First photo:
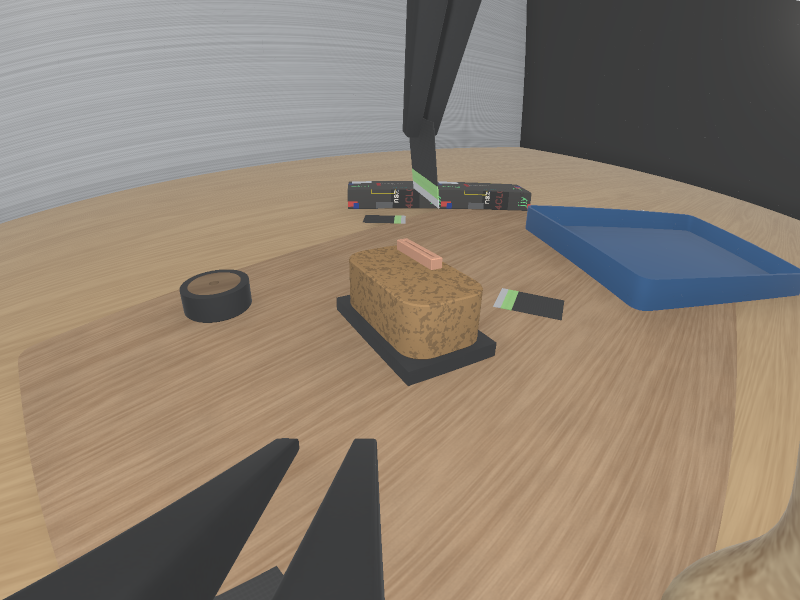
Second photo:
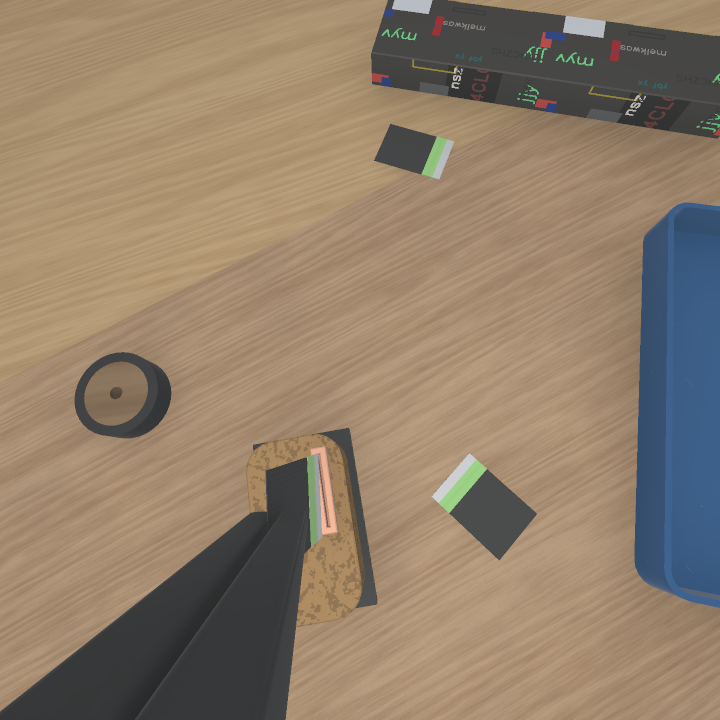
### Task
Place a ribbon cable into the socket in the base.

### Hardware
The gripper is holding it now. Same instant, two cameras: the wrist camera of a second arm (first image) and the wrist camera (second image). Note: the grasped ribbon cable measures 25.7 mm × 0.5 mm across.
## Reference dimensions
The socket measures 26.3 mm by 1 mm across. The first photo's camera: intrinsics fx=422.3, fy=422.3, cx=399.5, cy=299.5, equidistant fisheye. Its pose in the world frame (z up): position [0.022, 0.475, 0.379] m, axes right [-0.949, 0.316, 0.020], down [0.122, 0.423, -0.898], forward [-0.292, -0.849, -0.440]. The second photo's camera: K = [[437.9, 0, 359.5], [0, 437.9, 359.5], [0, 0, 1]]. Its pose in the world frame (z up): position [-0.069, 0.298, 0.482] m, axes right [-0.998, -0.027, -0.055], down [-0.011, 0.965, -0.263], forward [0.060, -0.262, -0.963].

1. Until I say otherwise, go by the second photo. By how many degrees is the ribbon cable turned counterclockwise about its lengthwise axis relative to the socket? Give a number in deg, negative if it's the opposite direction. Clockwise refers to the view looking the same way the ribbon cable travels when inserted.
-7.5
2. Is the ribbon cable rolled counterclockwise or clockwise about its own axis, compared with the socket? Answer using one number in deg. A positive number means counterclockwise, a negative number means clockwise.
-7.5
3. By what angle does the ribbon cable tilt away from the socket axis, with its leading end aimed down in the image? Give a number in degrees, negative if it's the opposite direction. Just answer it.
-9.1
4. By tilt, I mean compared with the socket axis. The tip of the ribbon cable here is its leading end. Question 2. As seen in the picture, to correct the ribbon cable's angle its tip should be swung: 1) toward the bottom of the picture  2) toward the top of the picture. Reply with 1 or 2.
1
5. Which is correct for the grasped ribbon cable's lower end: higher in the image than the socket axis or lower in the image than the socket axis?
Lower
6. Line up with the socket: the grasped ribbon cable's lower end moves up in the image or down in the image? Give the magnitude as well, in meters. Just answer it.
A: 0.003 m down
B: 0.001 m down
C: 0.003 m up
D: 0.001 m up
D
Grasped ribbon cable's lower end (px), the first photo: x=425, y=197
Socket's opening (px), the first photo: x=418, y=247
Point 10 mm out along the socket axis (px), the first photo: x=419, y=227
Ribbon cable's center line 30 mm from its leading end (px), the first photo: x=420, y=133
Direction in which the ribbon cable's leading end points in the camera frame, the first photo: [0.09, 0.78, 0.62]
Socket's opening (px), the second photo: x=323, y=489
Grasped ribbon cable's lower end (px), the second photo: x=319, y=495
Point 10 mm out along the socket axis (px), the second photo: x=319, y=490
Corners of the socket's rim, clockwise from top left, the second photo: x=316, y=454, x=319, y=453, x=329, y=526, x=327, y=527
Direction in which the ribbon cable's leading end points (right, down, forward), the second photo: [0.23, 0.10, 0.97]
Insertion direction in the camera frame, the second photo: [0.05, 0.26, 0.96]
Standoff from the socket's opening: 0.024 m
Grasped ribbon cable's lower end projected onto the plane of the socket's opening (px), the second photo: x=328, y=492
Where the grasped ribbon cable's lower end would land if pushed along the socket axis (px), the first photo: x=423, y=248
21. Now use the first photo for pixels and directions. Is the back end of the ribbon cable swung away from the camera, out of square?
No
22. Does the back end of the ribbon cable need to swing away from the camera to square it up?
Yes
